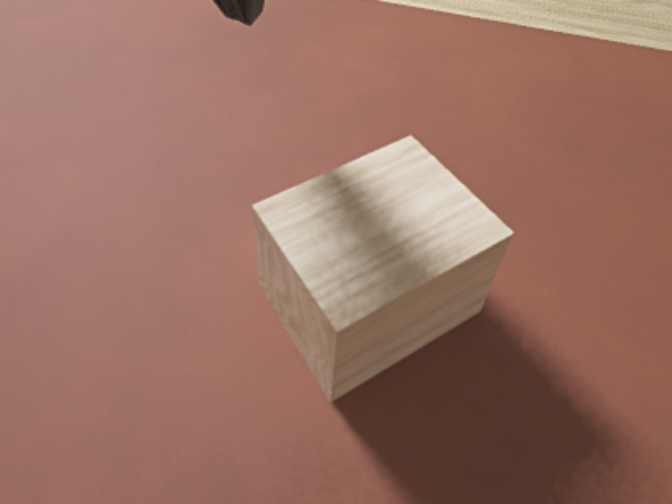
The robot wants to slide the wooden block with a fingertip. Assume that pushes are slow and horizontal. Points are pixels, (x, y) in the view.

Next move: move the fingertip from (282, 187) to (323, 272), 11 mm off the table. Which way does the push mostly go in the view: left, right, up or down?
down

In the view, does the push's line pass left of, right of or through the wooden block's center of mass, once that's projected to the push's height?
Left of it

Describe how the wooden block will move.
It slides, and turns counterclockwise by about 45° (seen from above).
